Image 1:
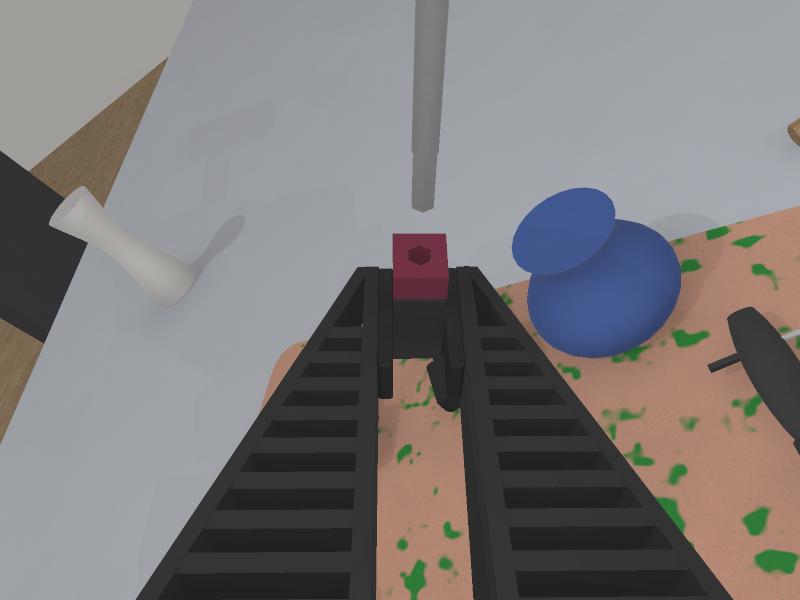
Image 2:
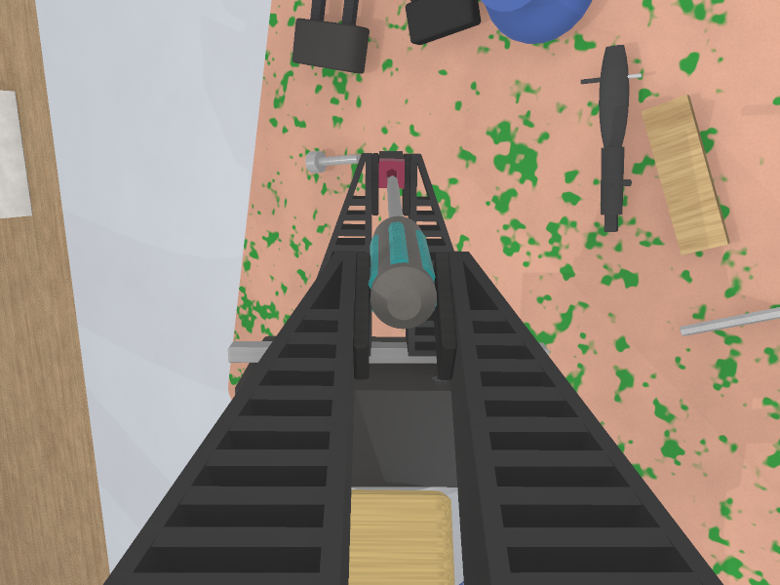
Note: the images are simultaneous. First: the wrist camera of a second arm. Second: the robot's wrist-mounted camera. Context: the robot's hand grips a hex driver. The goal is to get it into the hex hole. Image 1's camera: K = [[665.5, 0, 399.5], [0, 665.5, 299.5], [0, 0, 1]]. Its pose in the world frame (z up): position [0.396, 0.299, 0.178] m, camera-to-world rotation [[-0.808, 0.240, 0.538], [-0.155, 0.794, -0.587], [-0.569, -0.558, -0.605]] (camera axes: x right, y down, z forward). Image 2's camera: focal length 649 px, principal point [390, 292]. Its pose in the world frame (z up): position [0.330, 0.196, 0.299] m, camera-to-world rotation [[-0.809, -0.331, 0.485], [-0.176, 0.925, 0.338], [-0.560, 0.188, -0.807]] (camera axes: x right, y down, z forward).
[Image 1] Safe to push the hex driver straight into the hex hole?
Yes. It's lined up and straight, so slide it straight in.
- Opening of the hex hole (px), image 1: [420, 255]
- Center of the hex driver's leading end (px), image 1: [422, 204]
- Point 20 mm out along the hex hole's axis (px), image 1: [424, 156]
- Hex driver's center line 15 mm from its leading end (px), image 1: [426, 118]
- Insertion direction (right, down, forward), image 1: [-0.01, 0.59, 0.80]
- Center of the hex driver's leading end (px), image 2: [392, 180]
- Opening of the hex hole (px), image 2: [391, 174]
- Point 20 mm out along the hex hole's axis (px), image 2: [392, 186]
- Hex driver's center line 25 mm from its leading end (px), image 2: [393, 197]
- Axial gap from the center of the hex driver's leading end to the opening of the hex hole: 11 mm
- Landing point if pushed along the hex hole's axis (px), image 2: [391, 174]
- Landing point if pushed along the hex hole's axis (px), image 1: [420, 255]
